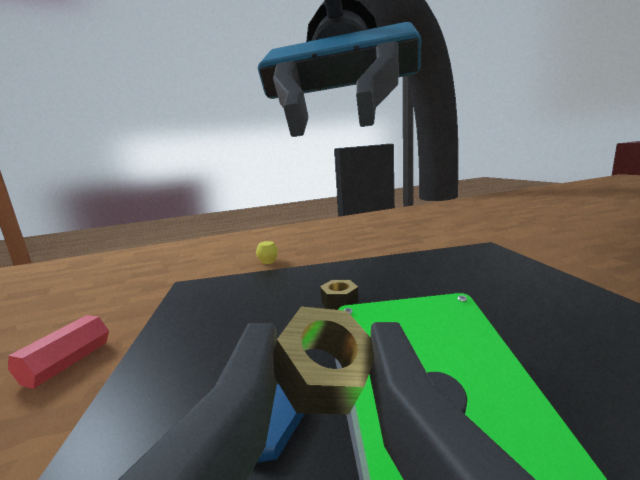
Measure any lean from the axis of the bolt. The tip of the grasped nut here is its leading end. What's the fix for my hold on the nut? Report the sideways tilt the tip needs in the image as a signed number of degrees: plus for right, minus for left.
17.4°

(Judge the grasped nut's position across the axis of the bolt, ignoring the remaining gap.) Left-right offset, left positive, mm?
37 mm
